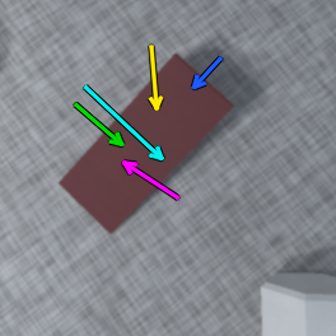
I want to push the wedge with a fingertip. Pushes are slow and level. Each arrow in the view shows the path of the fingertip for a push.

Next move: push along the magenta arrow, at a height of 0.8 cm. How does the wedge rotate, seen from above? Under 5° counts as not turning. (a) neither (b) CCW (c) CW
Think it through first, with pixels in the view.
The push goes from (177, 197) to (124, 163).
In the view, it goes mostly left.
The center of mass is at (158, 128).
The push's line passes below the center of mass.
Pushing left, below the center of mass, turns it clockwise.
Answer: c
